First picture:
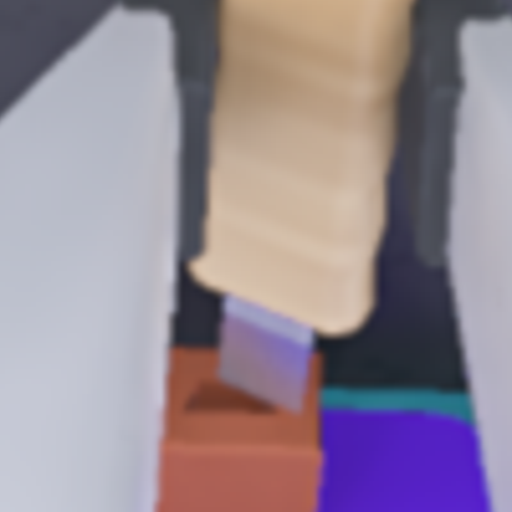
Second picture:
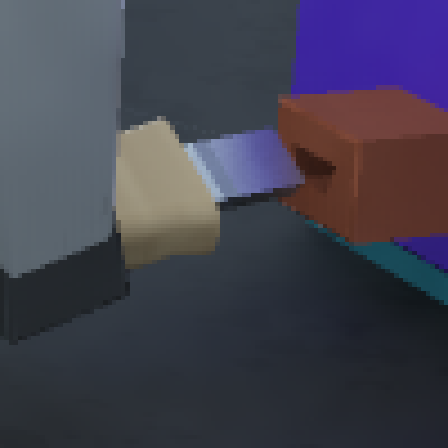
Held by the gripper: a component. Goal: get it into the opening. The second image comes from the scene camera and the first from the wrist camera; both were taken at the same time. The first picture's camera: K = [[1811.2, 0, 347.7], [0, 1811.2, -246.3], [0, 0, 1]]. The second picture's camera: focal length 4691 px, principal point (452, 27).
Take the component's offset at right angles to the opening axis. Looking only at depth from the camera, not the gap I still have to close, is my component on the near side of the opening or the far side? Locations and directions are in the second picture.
It's on the far side.
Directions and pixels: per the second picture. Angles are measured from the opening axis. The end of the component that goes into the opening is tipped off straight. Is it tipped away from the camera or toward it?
toward
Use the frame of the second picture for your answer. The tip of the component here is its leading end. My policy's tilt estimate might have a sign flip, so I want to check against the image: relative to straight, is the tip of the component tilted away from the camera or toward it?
The tip is tilted toward the camera.
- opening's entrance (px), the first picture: (230, 396)
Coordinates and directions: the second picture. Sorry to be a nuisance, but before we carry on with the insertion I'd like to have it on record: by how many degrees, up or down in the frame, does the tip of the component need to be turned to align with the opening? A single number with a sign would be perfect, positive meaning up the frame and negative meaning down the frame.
-5°
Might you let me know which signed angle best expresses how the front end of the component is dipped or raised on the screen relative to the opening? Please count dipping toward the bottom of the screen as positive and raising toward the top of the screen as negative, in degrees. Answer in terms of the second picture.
-5°
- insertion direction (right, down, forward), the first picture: [-0.08, 0.85, 0.52]
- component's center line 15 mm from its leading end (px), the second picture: (142, 194)
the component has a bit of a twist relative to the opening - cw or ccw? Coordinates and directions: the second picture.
cw
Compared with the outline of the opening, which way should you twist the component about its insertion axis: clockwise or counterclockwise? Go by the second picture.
Twist it counterclockwise.
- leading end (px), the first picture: (266, 385)
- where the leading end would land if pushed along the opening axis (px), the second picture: (297, 164)
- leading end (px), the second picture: (286, 165)
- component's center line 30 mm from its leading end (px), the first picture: (307, 73)
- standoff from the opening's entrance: 0.11 cm
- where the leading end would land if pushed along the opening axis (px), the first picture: (266, 394)
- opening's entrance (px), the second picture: (312, 170)
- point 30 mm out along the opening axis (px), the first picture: (251, 114)
